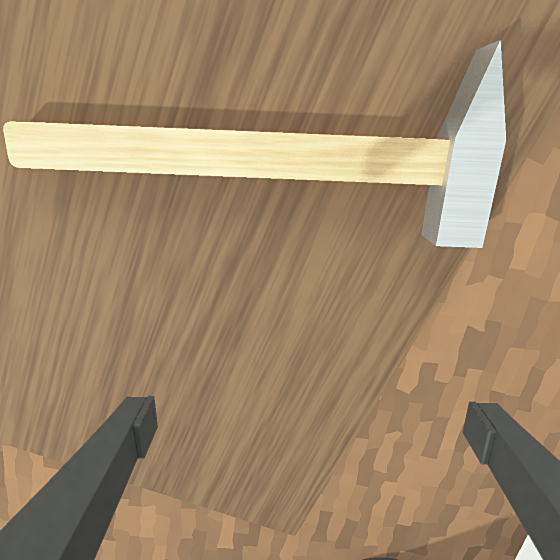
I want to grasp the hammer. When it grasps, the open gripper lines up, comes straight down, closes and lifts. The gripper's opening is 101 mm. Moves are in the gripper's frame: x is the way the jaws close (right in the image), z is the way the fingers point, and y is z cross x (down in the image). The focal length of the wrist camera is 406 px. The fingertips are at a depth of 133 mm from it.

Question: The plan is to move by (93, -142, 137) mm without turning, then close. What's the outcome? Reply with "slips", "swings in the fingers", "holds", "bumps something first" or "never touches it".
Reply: never touches it
